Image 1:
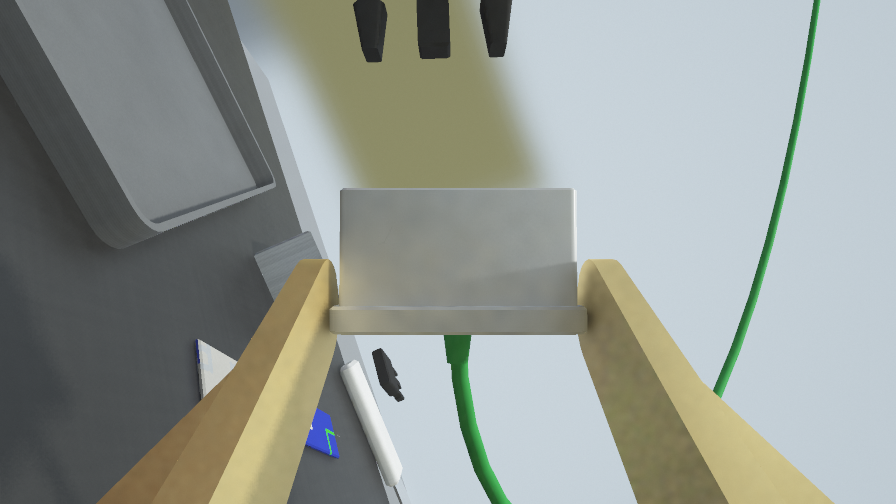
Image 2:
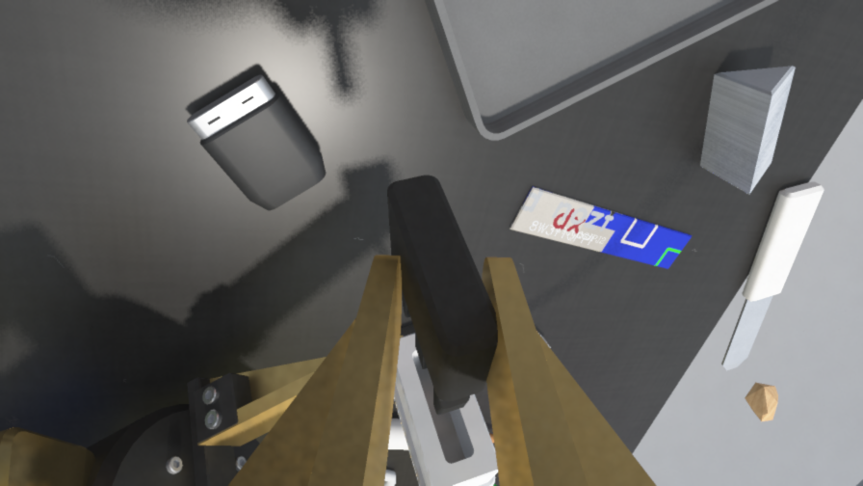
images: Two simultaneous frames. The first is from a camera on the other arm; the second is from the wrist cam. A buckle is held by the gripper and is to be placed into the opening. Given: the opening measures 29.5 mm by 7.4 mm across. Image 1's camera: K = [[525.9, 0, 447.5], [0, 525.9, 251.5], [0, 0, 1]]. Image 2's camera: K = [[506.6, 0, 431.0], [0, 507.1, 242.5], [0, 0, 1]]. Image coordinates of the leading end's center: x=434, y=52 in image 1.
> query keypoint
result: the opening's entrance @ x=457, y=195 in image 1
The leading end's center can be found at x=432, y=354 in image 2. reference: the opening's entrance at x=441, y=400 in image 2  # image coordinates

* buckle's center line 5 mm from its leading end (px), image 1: x=433, y=25
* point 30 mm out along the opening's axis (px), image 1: x=457, y=33
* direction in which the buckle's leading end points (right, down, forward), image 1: [0.04, 1.00, -0.05]
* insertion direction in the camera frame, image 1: [0.00, 1.00, -0.05]
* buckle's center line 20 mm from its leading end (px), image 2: x=435, y=312
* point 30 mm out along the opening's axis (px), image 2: x=449, y=361
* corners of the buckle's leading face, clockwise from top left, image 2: x=402, y=307, x=427, y=300, x=465, y=406, x=437, y=415
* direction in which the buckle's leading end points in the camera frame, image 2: [-0.03, 0.56, 0.83]
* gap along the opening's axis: 25.3 mm
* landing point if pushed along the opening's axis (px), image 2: x=428, y=388
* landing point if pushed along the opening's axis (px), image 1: x=434, y=193
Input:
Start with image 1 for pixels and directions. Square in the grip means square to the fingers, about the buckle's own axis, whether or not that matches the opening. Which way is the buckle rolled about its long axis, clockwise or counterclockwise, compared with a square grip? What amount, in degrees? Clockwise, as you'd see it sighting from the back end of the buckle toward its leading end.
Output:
18.7° counterclockwise
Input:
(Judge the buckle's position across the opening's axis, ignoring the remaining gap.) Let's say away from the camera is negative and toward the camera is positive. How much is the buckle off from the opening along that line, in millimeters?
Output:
+2.3 mm
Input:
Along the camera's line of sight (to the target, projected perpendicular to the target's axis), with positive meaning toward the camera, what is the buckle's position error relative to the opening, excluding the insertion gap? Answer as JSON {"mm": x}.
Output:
{"mm": 2.3}
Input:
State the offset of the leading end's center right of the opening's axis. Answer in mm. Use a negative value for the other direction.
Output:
-4.1
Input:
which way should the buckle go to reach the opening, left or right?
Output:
right
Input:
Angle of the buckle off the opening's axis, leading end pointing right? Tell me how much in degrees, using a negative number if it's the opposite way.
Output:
2.2
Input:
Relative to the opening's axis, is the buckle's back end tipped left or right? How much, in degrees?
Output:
2.2° left
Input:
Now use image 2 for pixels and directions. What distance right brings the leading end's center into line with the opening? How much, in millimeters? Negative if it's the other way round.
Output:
3.9
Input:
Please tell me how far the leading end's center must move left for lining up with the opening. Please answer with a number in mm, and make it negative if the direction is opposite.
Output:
-3.9
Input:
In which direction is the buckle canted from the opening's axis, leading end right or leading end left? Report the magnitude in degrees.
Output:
0.8° right
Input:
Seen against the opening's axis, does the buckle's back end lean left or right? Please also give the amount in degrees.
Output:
0.8° left
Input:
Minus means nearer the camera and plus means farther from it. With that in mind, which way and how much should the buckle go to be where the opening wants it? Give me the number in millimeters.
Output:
-2.6 mm
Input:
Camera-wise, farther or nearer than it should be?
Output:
Farther
